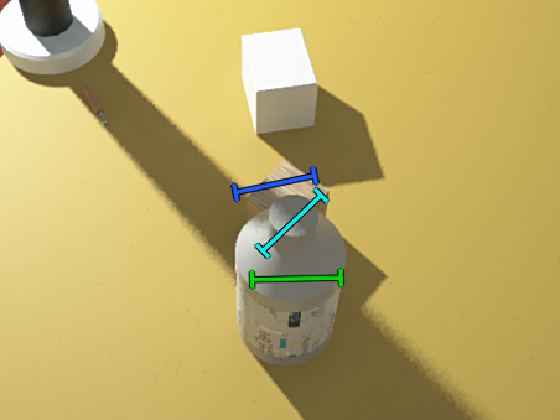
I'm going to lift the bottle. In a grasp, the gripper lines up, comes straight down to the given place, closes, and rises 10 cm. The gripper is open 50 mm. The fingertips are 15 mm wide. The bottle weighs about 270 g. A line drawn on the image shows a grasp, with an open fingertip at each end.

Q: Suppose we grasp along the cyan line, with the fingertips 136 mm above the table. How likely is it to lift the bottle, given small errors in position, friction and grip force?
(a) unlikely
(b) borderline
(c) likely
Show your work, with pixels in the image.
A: Open fingertips: (262, 250) and (321, 195)
Way in: clear.
The fingers overlap it by 3 mm from their tips.
Width at the pads: 27 mm
Once gripped, the pads press on it head-on.
Weight: about 270 g
Center of mass: (288, 283), 2 mm horizontally from the middle of where it's gripped
The pads can hold that.
Answer: c
